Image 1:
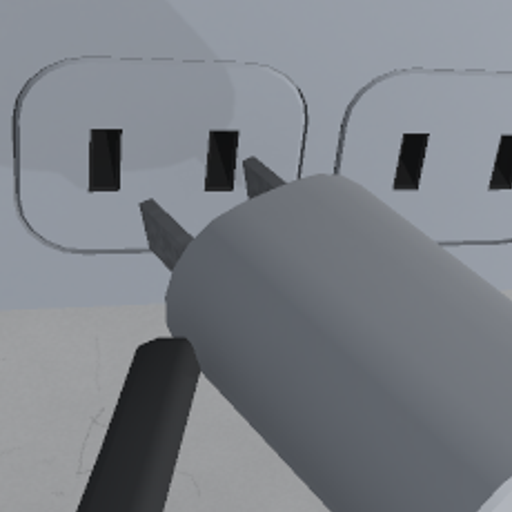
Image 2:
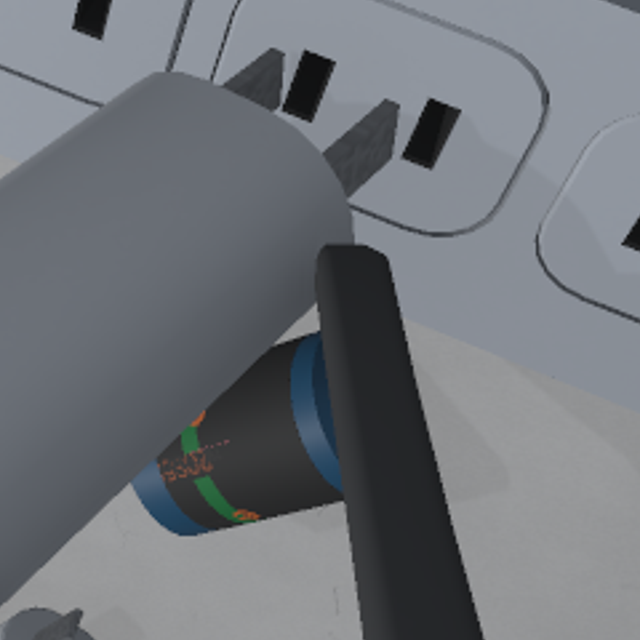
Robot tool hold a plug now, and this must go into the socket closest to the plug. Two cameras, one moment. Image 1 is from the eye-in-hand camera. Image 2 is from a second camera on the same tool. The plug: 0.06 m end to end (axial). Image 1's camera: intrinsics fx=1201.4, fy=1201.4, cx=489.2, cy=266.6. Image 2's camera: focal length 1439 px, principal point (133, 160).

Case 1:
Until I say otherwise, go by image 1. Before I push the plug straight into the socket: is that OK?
No. Swing the plug's back end 21 degrees left, pivoting on its leading end. Twist it 13 degrees clockwise, as seen from its back end. Move the plug 3 mm left and 4 mm closer to the camera. Then push it straight in.
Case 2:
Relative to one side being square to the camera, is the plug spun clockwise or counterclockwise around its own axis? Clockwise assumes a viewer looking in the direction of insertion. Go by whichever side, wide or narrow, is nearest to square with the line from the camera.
Clockwise
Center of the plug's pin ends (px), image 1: (200, 200)
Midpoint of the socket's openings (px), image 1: (164, 161)
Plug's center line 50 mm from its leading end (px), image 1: (486, 459)
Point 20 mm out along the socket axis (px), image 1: (189, 267)
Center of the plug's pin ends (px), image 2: (333, 100)
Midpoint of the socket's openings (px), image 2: (369, 110)
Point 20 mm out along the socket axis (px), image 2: (322, 241)
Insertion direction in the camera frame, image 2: [0.32, -0.60, 0.73]
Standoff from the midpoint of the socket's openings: 4 mm
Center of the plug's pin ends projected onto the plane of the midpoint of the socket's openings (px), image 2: (342, 76)
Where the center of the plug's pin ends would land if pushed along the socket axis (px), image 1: (195, 181)
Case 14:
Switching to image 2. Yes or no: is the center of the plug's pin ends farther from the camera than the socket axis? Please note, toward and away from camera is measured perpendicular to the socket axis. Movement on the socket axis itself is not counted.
No
